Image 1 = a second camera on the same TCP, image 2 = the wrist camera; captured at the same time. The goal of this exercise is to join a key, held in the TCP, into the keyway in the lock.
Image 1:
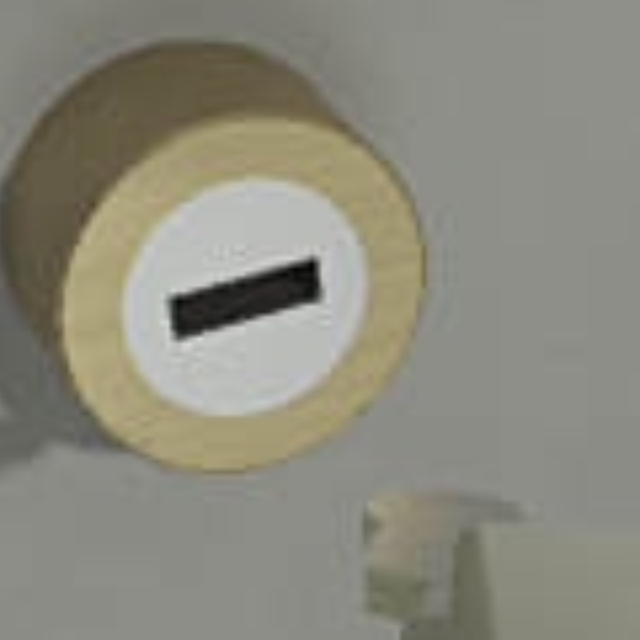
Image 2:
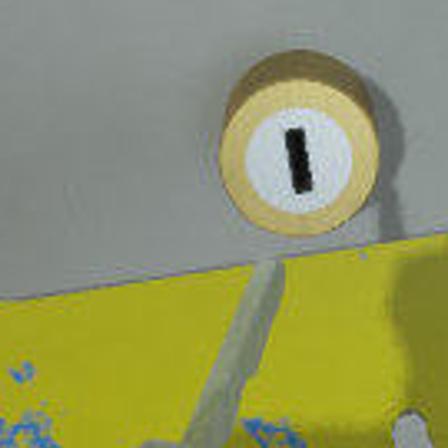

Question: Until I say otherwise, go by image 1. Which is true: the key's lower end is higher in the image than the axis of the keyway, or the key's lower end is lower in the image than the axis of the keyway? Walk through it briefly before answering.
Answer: Tip at (418, 511), keyway at (245, 298)
Gap along the axis ≈ 31.2 mm
Pushed straight in, it lands at (218, 263)
Its miss has a component of 38.8 px up in the image
Scale that way ≈ 16.52 px/mm
Offset = 38.8 / 16.52 = 2.3 mm
Answer: Higher

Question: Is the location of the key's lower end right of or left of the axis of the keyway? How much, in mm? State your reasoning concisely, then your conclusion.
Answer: Tip at (418, 511), keyway at (245, 298)
Gap along the axis ≈ 31.2 mm
Pushed straight in, it lands at (218, 263)
Its miss has a component of 26.2 px left
Scale that way ≈ 17.33 px/mm
Offset = 26.2 / 17.33 = 1.5 mm
Answer: 1.5 mm left

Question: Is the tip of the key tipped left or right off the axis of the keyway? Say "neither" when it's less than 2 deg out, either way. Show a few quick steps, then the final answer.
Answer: Tip at (418, 511)
10 mm back along its center line: (445, 564)
If it were straight, that would be at (496, 608)
The difference has a component of 48.0 px left
At about 21.03 px/mm, that's 48.0 / 21.03 = 2.3 mm
Its tail end leans asin(2.3 / 10) = 13° that way, so its tip points right
Answer: Right

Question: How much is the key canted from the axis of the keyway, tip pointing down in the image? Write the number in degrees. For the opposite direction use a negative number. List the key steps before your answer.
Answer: Tip at (418, 511)
10 mm back along its center line: (445, 564)
If it were straight, that would be at (496, 608)
The difference has a component of 46.7 px up in the image
At about 19.42 px/mm, that's 46.7 / 19.42 = 2.4 mm
Its tail end leans asin(2.4 / 10) = 14° that way, so its tip points down in the image
Answer: 14

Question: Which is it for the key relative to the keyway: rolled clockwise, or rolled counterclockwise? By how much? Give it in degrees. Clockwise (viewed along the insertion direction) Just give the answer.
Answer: 10 deg clockwise
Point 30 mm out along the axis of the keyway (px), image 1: (438, 537)
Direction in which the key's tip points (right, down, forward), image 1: [-0.11, -0.26, 0.96]
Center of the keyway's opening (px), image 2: (298, 161)
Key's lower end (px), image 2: (276, 271)
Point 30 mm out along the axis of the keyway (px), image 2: (295, 254)
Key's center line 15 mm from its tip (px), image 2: (241, 356)
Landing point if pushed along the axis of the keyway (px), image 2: (281, 173)
